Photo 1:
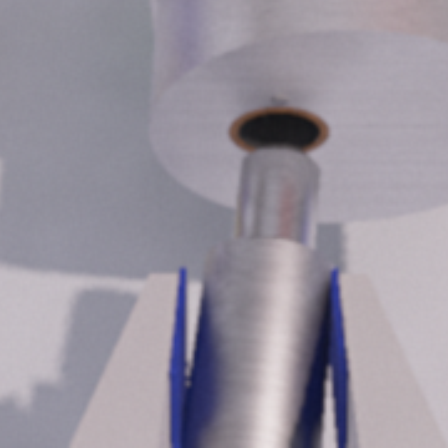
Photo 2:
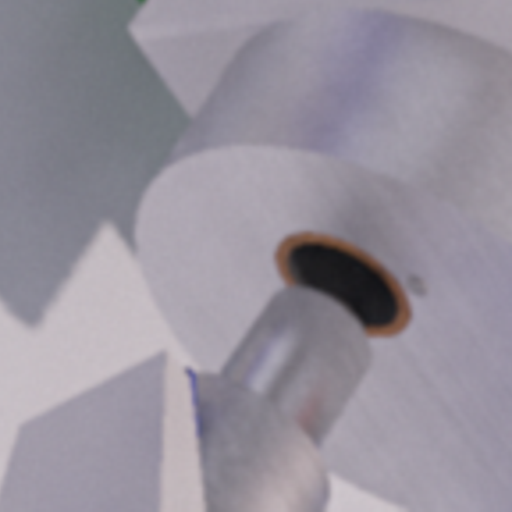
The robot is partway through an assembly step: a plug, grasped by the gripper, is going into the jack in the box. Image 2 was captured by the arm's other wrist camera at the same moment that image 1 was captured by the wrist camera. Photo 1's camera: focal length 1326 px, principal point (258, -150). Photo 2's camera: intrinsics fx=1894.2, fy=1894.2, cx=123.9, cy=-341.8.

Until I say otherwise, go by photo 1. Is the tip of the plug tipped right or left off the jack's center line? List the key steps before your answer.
Tip at (282, 158)
30 mm back along its center line: (254, 408)
If it were straight, that would be at (285, 410)
The difference has a component of 30.4 px left
At about 9.31 px/mm, that's 30.4 / 9.31 = 3.3 mm
Its rear end leans asin(3.3 / 30) = 6° that way, so its tip points right
=> Right
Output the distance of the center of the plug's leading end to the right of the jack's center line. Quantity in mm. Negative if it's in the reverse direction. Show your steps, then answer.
Tip at (282, 158), jack at (279, 132)
Gap along the axis ≈ 3.5 mm
Pushed straight in, it lands at (281, 132)
Its miss has a component of 2.7 px right
Scale that way ≈ 8.06 px/mm
Offset = 2.7 / 8.06 = 0.3 mm
=> 0.3
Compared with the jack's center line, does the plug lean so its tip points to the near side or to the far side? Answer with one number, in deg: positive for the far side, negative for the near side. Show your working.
Tip at (282, 158)
30 mm back along its center line: (254, 408)
If it were straight, that would be at (285, 410)
The difference has a component of 0.4 px to the near side
At about 3.19 px/mm, that's 0.4 / 3.19 = 0.1 mm
Its rear end leans asin(0.1 / 30) = 0° that way
=> 0
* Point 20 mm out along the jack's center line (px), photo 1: (280, 288)
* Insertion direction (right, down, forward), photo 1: [0.00, -0.75, 0.66]
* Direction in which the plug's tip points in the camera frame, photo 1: [0.11, -0.75, 0.66]
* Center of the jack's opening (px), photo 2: (342, 285)
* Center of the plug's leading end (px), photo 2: (327, 320)
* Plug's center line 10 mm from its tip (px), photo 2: (269, 409)
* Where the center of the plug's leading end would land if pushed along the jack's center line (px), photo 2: (344, 288)
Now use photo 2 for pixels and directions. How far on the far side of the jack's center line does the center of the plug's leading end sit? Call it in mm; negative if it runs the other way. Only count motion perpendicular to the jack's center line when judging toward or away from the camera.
0.2
